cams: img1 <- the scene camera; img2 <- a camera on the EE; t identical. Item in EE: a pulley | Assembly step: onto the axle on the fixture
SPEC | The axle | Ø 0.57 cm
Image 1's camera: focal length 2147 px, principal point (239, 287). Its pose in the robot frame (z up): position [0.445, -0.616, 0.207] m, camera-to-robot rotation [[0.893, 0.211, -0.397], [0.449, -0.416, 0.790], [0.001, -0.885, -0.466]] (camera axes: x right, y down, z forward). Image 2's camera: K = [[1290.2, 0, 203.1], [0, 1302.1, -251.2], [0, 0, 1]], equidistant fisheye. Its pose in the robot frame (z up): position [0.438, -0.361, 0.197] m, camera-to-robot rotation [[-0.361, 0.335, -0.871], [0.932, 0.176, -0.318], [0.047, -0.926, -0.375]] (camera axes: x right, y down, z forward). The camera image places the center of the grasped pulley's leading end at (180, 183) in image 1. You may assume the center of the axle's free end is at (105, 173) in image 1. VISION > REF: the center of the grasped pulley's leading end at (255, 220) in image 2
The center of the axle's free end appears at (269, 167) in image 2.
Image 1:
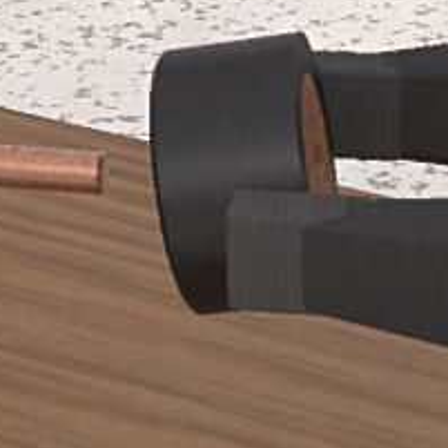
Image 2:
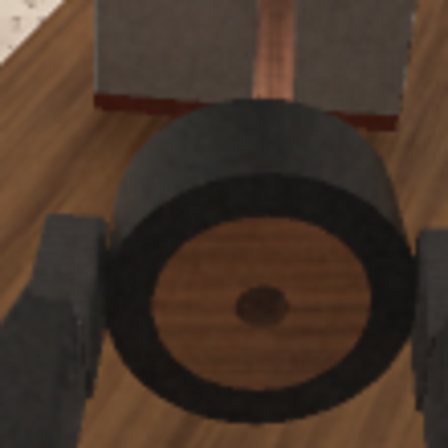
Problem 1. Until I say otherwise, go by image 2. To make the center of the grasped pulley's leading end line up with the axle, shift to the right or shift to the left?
right

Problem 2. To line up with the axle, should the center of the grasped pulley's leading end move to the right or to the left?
right

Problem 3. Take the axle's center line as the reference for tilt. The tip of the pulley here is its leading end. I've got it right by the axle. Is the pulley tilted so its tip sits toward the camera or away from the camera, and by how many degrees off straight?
Tip away from the camera, 11°

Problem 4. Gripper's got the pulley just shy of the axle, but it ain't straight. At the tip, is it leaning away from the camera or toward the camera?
Away

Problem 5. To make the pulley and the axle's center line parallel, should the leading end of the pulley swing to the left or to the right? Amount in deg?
4 degrees right
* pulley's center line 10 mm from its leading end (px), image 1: (255, 173)
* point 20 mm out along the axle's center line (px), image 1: (255, 184)
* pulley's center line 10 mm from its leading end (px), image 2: (258, 265)
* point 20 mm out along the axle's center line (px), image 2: (264, 276)
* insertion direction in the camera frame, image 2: [0.07, -0.37, 0.93]
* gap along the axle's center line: 10.3 mm
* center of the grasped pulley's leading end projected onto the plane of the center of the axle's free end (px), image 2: (258, 166)
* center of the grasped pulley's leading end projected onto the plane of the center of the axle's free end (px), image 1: (102, 177)
